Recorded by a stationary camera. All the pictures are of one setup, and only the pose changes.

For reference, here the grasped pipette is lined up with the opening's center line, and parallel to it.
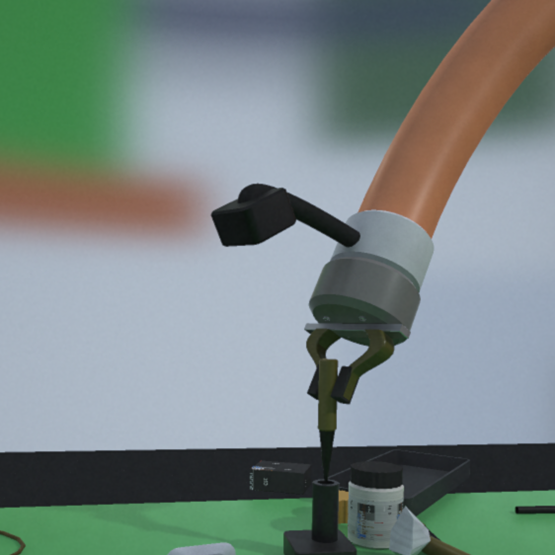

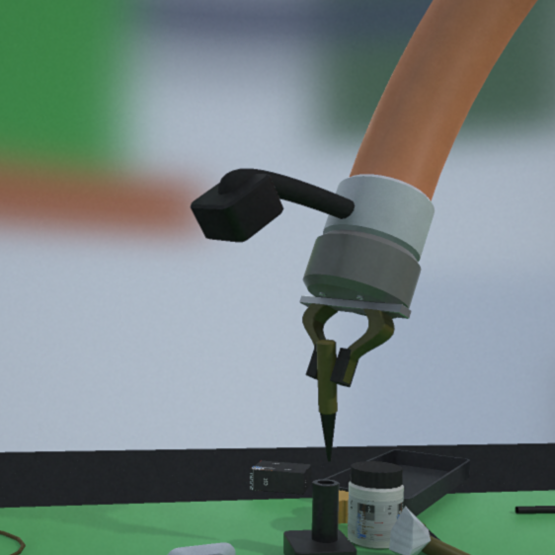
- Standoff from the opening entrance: 15 mm

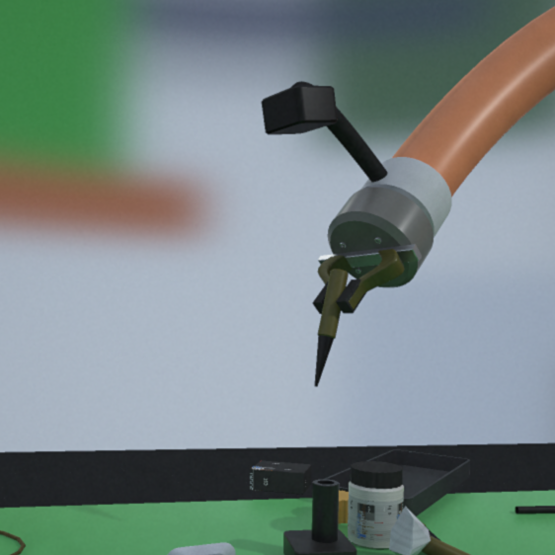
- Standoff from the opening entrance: 67 mm

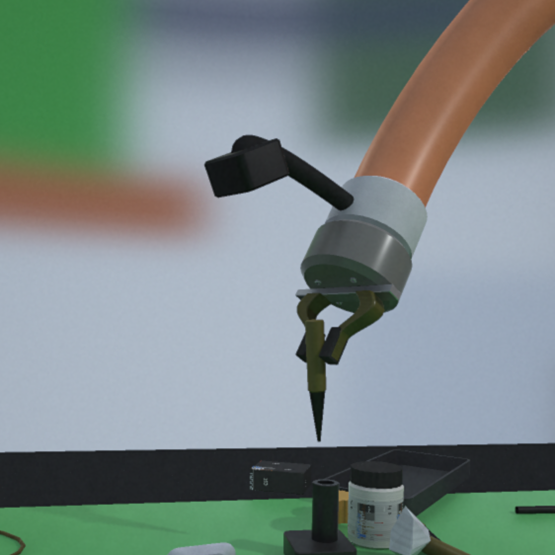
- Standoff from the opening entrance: 28 mm

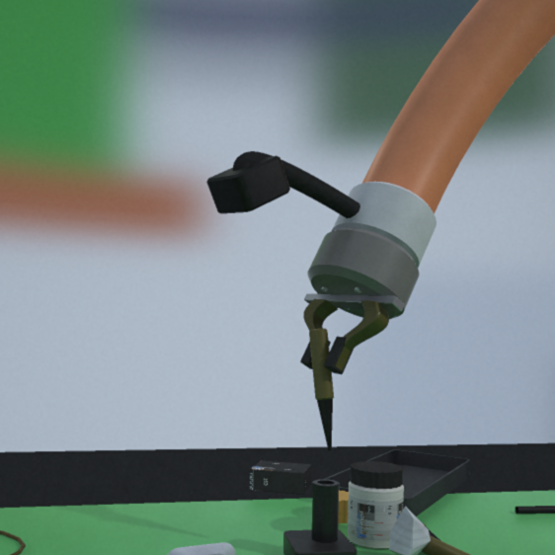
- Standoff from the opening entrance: 23 mm

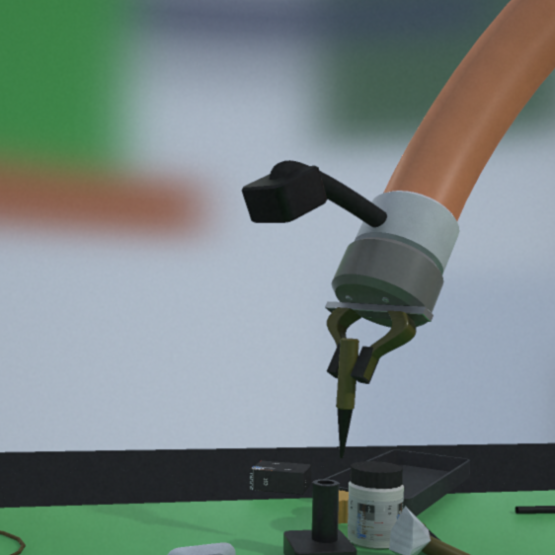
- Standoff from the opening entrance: 16 mm

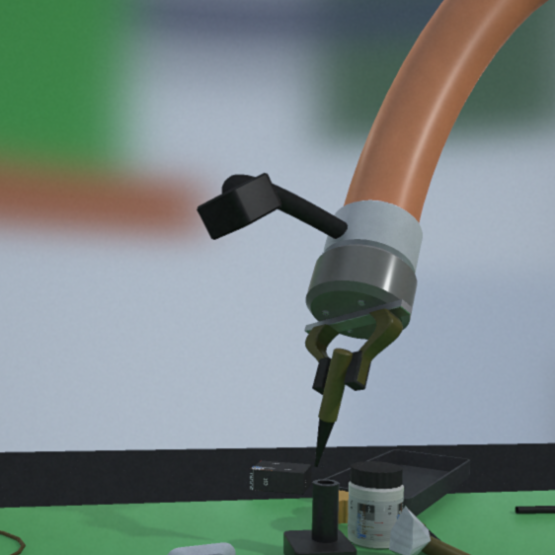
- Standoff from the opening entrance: 11 mm

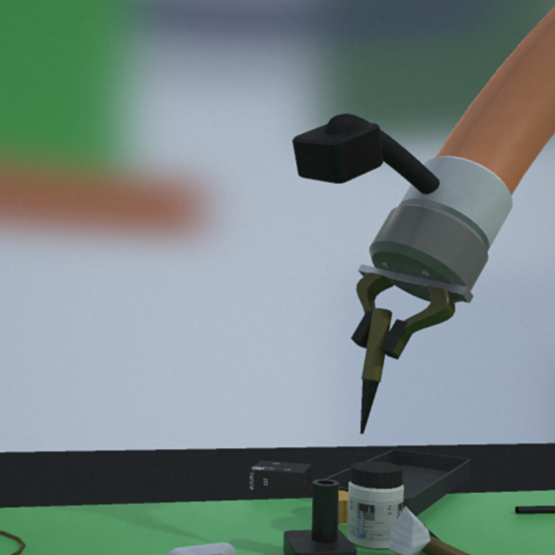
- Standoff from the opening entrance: 38 mm
